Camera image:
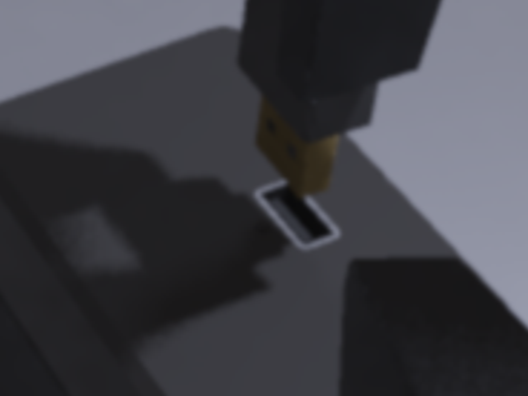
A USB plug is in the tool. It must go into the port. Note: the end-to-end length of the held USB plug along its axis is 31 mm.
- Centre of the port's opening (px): [296, 213]
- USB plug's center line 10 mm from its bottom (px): [300, 107]
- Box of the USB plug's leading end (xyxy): [253, 136, 329, 200]
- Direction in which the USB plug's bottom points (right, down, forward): [-0.03, 0.69, 0.72]
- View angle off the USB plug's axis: 50 degrees
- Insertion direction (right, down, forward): [0.09, 0.70, 0.71]
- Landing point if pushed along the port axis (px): [290, 221]
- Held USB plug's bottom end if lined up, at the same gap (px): [297, 160]
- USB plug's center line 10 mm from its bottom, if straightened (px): [291, 107]
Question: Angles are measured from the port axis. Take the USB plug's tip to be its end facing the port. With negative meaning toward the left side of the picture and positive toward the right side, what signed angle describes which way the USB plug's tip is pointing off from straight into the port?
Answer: -7°
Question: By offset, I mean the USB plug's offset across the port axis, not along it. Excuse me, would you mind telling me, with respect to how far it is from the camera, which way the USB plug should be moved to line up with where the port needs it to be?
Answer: Farther from the camera
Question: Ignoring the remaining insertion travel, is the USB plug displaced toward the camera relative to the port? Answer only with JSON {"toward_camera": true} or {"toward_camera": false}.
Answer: {"toward_camera": true}
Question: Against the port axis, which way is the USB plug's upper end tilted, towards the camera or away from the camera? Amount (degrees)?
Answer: 0 degrees
